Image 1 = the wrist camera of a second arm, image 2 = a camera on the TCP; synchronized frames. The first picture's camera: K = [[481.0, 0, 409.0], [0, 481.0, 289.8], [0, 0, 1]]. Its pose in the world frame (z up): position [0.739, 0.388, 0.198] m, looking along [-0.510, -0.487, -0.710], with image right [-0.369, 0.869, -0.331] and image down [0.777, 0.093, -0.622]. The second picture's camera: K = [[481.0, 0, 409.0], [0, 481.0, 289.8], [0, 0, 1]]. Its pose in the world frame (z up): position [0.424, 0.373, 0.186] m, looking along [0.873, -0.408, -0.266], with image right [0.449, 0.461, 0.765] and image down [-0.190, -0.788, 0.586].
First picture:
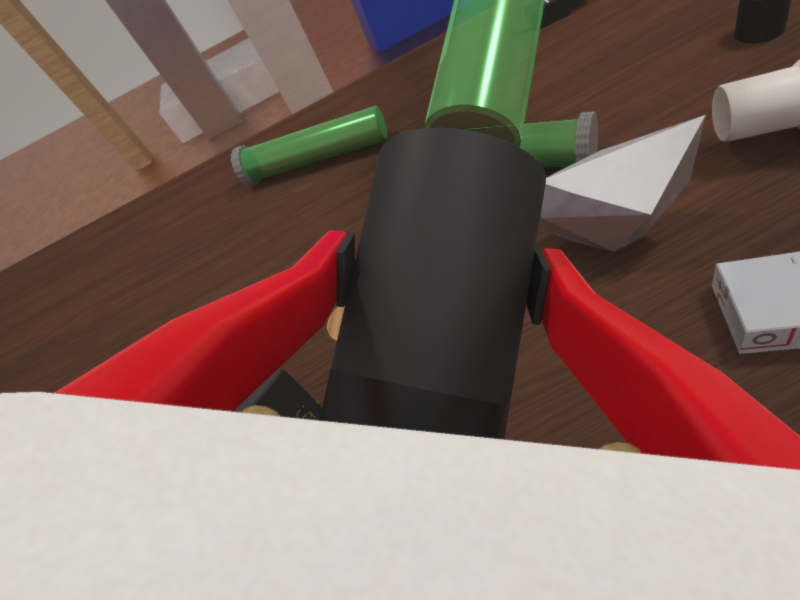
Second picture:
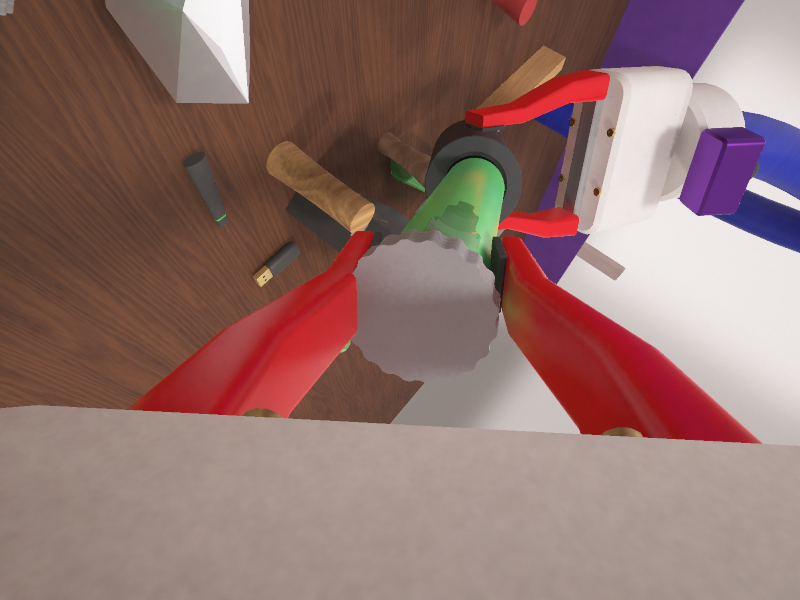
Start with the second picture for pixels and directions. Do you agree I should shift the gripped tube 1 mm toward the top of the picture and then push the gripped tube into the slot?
No. That move goes the wrong way. Tilt the gripped tube's tail end 7.1° to the right, pivoting on its tip. Shift the gripped tube 1 mm toward the bottom of the picture. Then slide it straight in.
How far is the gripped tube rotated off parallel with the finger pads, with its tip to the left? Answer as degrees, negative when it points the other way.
-9.1
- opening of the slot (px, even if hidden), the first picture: (461, 171)
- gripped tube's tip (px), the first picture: (470, 141)
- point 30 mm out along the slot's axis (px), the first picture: (480, 73)
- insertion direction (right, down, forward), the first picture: [-0.20, 0.97, -0.17]
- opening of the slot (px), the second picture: (472, 186)
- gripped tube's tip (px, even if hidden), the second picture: (474, 188)
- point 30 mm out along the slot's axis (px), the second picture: (475, 202)
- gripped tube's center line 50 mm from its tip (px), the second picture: (461, 217)
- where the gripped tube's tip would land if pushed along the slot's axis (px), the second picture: (473, 183)
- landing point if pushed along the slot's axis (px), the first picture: (464, 171)
